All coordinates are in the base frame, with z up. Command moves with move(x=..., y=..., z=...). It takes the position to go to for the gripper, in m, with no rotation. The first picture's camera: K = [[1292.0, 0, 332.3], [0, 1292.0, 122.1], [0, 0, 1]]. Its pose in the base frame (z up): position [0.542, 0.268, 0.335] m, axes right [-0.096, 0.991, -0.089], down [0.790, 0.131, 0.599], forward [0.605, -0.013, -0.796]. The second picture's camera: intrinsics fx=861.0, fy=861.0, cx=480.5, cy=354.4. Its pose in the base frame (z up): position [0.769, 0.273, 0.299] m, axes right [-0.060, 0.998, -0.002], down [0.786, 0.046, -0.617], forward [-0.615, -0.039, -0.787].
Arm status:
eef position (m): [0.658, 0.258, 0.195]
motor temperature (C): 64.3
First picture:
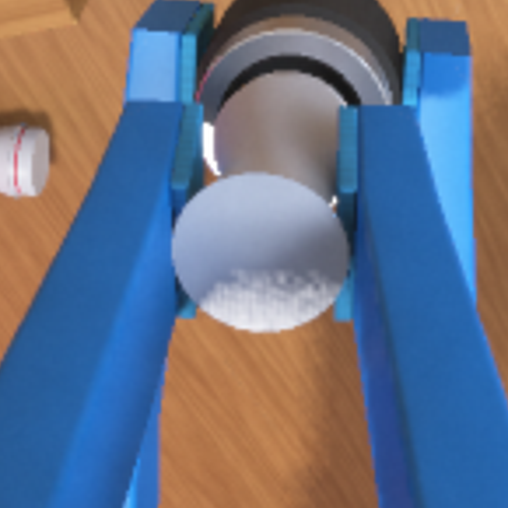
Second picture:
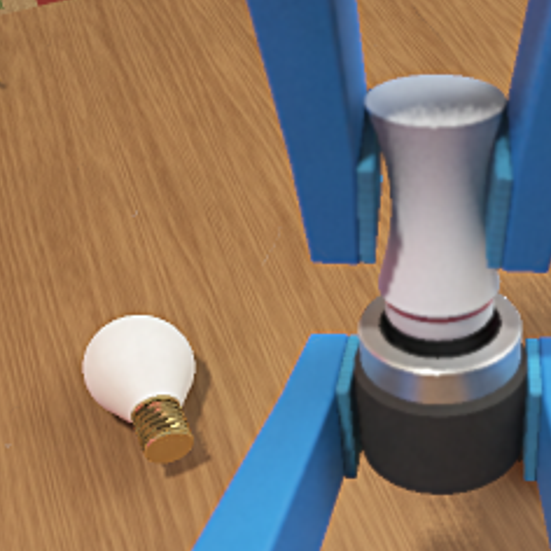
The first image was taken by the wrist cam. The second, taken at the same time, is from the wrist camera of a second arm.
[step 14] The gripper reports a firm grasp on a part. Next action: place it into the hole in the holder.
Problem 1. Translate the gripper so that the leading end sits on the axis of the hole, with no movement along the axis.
move(x=0.658, y=0.258, z=0.195)
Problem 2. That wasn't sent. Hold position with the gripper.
move(x=0.658, y=0.258, z=0.195)
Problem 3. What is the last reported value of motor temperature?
64.3 C
